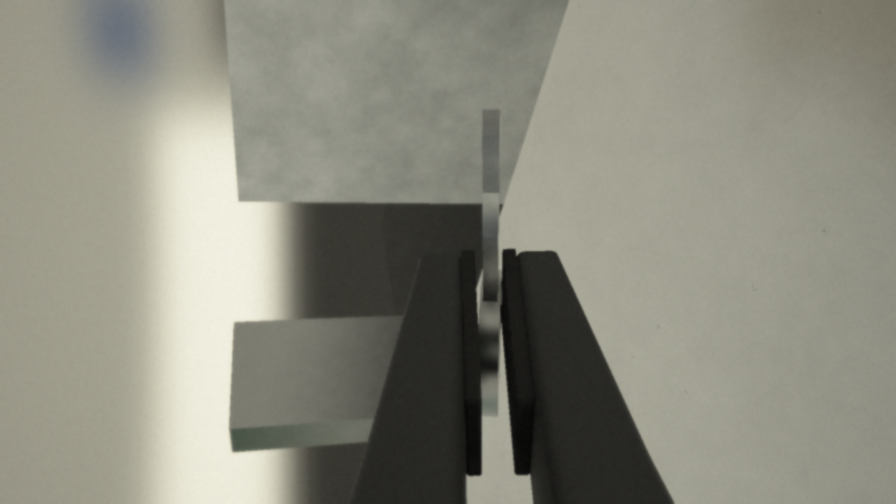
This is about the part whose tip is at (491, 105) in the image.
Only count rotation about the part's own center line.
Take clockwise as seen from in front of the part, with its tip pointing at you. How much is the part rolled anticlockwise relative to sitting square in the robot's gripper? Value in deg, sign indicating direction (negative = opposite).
-5.0
